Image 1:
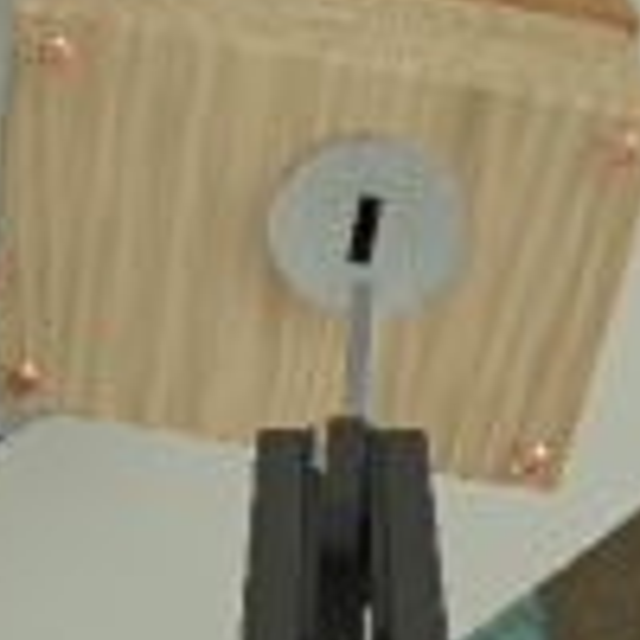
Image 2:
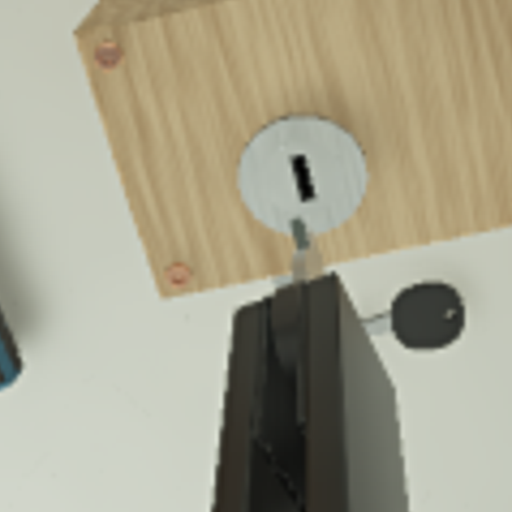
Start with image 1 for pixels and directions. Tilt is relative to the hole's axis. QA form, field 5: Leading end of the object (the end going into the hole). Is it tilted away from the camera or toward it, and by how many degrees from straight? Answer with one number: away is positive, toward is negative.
-2°
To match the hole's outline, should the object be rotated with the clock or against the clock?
with
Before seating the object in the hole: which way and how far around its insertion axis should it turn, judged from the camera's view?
clockwise 11°
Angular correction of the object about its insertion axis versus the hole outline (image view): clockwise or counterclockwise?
clockwise
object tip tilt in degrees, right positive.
2
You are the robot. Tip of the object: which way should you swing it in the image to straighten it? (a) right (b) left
b
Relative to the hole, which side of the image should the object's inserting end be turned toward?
Left
